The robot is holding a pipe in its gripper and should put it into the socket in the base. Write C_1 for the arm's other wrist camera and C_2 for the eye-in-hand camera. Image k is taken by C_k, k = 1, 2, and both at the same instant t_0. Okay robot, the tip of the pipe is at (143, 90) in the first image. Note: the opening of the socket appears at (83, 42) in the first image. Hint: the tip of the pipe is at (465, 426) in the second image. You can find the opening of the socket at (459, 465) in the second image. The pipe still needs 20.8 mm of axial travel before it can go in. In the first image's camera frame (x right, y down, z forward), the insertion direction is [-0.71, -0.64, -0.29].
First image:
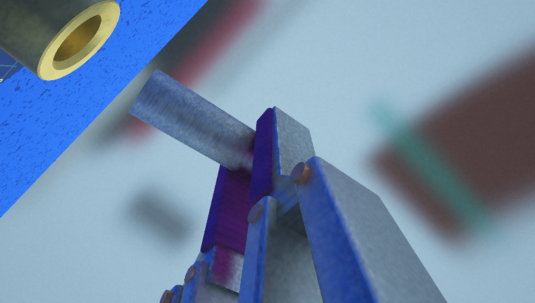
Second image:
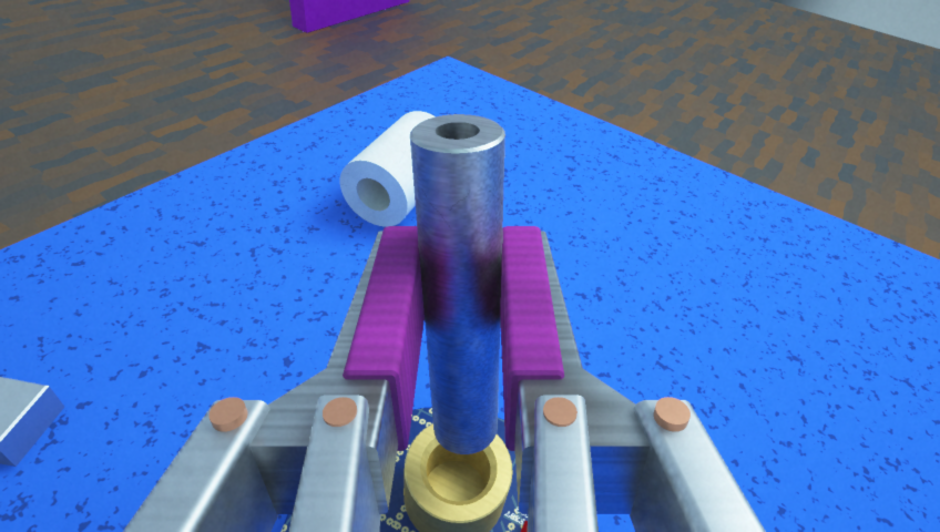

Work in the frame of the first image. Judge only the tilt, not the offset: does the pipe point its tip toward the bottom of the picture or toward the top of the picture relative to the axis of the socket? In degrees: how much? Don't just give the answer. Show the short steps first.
Tip at (143, 90)
30 mm back along its center line: (224, 139)
If it were straight, that would be at (216, 151)
The difference has a component of 14.4 px toward the top of the picture
At about 2.91 px/mm, that's 14.4 / 2.91 = 4.9 mm
Its back end leans asin(4.9 / 30) = 9° that way, so its tip points toward the bottom of the picture
Answer: down, 9°
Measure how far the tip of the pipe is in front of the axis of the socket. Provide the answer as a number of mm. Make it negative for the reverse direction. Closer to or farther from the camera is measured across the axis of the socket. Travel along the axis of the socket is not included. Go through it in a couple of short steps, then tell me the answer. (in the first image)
The first image: tip at (143, 90), socket at (83, 42)
The second image: tip at (465, 426), socket at (459, 465)
Let g be the gap along the axis, d the offset away from the first image's camera, and s the offset downward in the first image
s ≈ -0.3 mm
In the first image it looks 20.0 mm out along the axis: 0.95 g + 0.3 d = 20.0
In the second image it looks 9.6 mm out along the axis: 0.44 g + 0.8 d - 0.41 s = 9.6
Solving: g = 21.0 mm, d = 0.3 mm
Answer: -0.3
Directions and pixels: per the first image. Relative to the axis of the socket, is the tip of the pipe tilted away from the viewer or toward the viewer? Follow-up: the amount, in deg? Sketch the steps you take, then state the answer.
If it were straight, the pipe would be seen about 83° from end-on
It's seen about 86° from end-on
Its back end leans 86 - 83 = 3° away from the viewer, so its tip points toward the viewer
Answer: toward, 3°
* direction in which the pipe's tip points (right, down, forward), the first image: [-0.79, -0.50, -0.35]
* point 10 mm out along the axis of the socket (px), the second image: (462, 448)
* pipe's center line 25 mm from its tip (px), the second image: (463, 358)
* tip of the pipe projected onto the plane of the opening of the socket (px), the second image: (459, 463)
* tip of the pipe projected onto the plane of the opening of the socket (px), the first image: (84, 41)
